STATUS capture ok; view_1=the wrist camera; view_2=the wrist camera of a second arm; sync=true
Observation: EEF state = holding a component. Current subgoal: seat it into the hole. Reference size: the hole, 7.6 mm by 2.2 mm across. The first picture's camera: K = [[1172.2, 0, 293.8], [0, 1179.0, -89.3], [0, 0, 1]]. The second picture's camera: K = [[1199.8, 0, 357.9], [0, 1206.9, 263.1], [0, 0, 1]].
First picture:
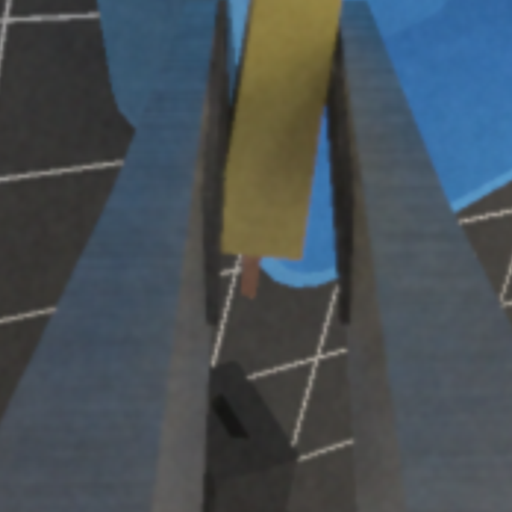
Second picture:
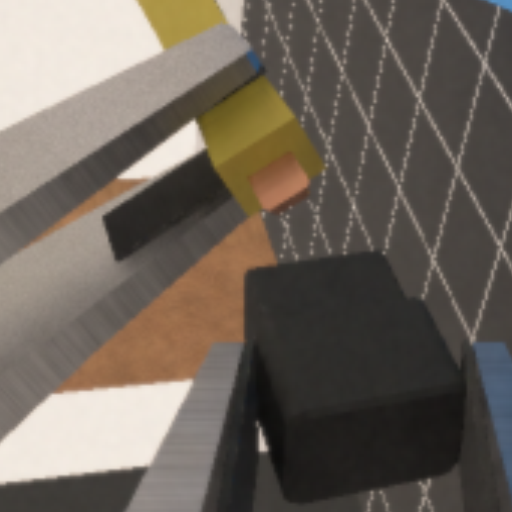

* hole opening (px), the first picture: [227, 417]
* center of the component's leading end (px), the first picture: [247, 280]
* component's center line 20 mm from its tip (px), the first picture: [271, 132]
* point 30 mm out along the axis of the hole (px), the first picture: [277, 200]
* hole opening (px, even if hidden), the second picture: [313, 295]
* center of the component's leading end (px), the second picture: [290, 202]
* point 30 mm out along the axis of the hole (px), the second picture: [251, 150]
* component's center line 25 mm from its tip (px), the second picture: [239, 111]
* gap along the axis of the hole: 18 mm
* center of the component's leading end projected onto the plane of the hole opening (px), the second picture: [331, 292]
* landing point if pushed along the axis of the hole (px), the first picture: [219, 404]
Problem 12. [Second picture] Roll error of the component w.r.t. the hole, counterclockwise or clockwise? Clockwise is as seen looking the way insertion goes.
clockwise
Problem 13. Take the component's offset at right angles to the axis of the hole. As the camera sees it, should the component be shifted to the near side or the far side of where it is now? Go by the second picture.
the near side
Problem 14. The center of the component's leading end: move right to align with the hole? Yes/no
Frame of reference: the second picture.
no
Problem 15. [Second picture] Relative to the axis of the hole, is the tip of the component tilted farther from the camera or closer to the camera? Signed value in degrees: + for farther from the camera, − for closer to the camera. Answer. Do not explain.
-4
